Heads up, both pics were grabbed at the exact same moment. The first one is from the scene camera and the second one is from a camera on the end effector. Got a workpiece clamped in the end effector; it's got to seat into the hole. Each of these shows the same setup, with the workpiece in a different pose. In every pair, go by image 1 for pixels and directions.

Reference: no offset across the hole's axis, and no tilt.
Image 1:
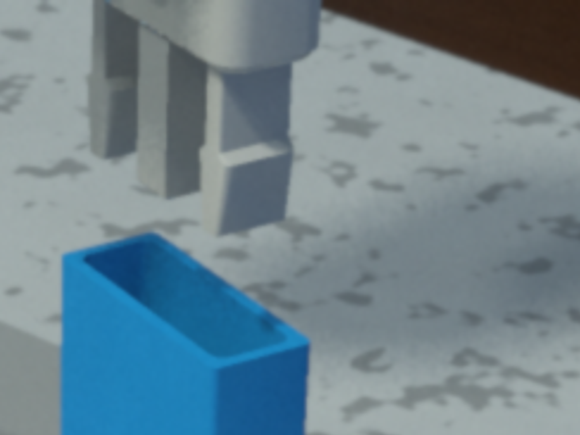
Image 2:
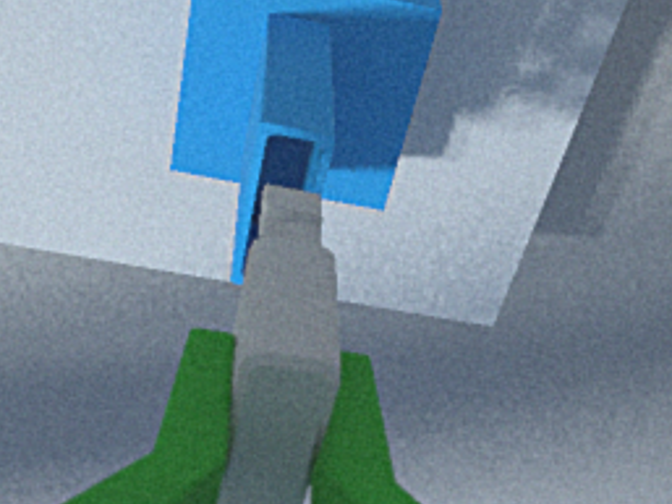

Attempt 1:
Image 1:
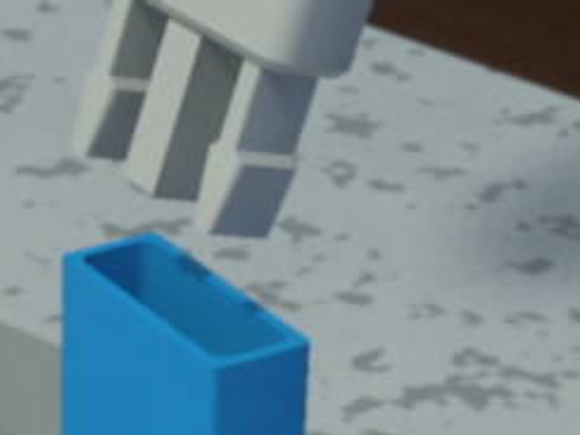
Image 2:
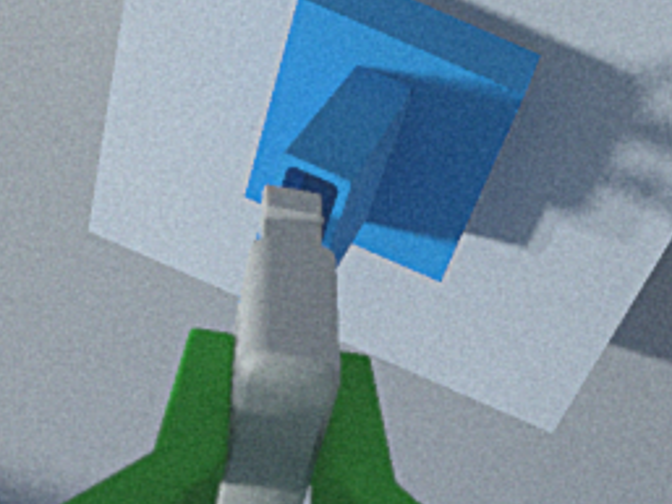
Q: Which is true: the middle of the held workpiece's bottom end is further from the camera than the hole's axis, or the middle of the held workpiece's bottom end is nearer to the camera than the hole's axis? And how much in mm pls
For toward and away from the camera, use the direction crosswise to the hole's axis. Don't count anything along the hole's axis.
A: 3.1 mm further

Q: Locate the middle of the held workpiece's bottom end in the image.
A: [167, 192]

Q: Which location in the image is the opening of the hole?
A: [182, 297]

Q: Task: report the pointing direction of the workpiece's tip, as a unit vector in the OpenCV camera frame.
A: [-0.26, 0.88, 0.41]

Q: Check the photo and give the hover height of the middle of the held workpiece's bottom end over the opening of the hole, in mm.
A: 9.4

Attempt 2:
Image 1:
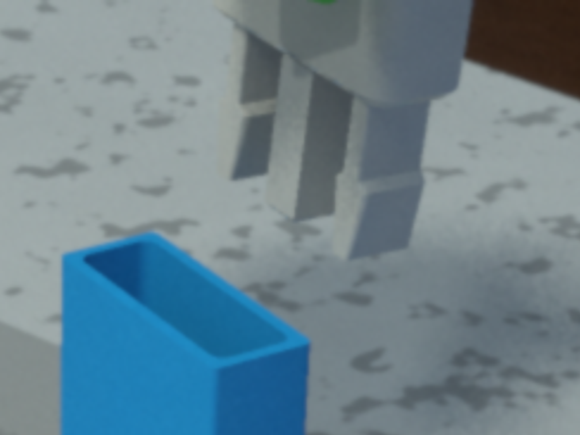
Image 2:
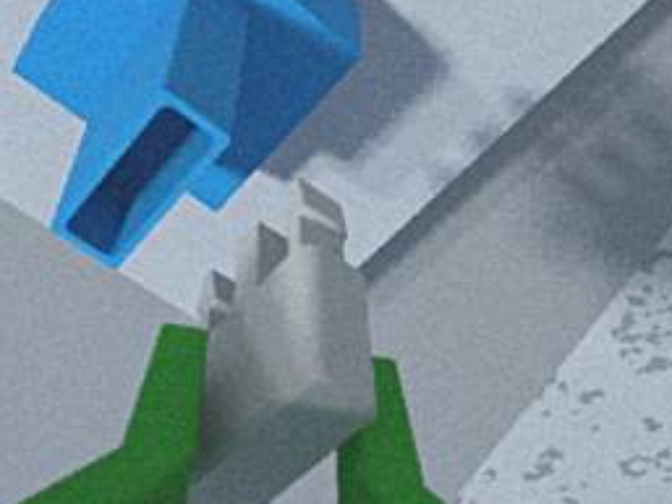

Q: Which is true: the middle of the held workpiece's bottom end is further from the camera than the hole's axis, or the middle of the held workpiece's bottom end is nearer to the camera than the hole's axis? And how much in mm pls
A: 15.1 mm further

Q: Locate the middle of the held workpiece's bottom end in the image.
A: [310, 209]

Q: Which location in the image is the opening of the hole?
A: [182, 297]

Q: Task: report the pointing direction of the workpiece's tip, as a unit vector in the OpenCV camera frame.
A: [-0.05, 0.83, 0.55]

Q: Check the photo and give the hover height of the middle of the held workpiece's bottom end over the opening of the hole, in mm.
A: 2.6

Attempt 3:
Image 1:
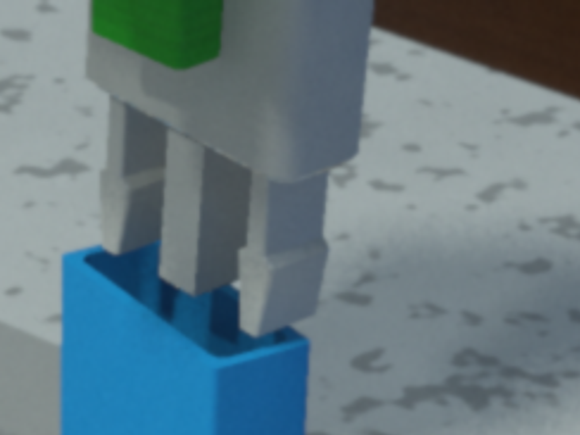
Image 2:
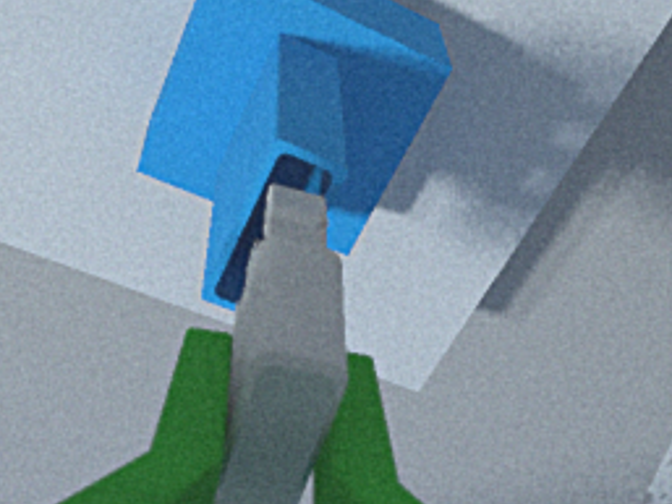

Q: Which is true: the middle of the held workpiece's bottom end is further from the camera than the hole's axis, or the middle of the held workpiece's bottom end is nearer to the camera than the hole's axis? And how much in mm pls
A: 0.3 mm nearer

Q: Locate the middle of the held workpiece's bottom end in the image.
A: [207, 279]

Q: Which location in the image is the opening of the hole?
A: [182, 297]

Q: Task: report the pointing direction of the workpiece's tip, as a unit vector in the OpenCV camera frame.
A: [-0.01, 0.81, 0.59]

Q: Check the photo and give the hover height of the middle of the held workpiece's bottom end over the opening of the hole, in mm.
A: 2.1

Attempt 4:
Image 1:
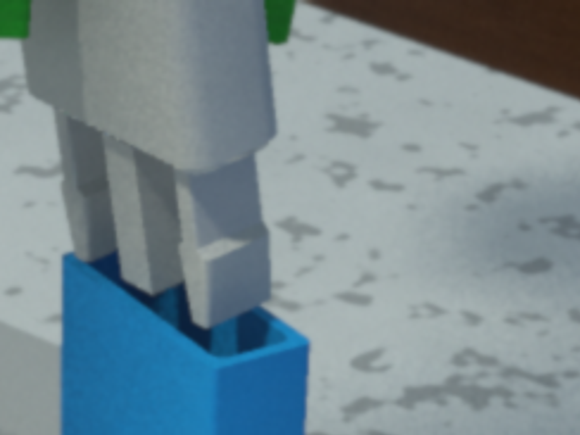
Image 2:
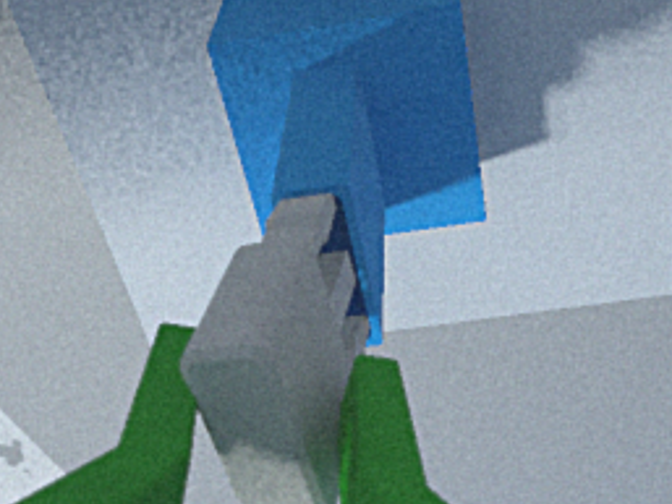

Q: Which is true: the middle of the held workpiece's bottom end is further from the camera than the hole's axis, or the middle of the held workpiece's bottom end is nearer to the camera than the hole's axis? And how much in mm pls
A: 1.8 mm further

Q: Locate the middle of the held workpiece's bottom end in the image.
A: [171, 276]

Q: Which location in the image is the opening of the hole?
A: [182, 297]

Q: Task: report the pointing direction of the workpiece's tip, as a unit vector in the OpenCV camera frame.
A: [0.16, 0.81, 0.56]

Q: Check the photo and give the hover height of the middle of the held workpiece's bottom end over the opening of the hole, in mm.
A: 1.3

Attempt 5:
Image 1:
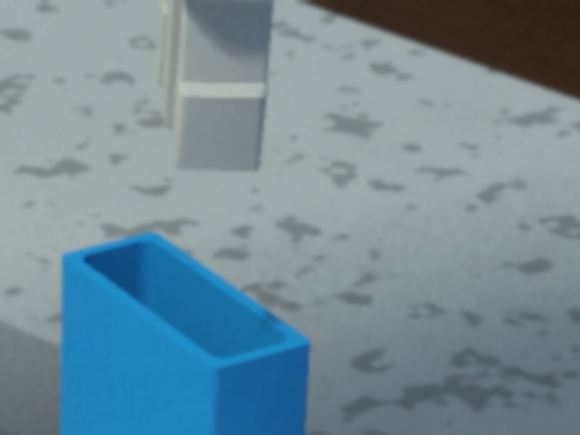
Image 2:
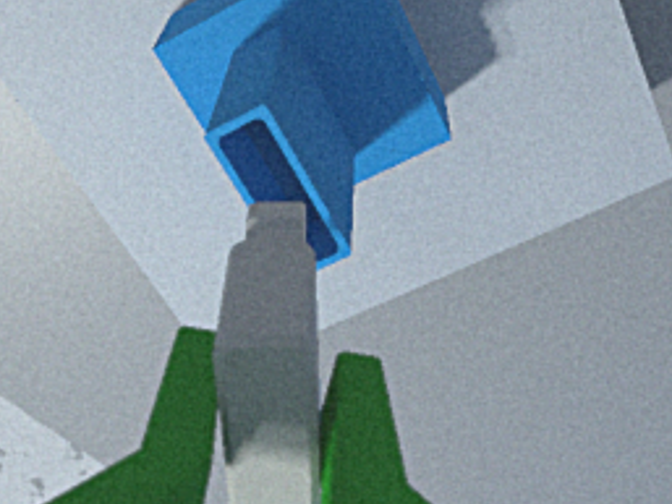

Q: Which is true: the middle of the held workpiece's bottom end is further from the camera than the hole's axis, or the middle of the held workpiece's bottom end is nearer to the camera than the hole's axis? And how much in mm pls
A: 2.8 mm nearer

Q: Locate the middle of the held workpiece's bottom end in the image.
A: [204, 121]

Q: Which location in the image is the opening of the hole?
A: [182, 297]

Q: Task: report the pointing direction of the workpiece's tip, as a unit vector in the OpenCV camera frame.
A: [-0.02, 0.84, 0.54]

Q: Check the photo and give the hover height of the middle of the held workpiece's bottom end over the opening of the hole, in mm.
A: 19.1
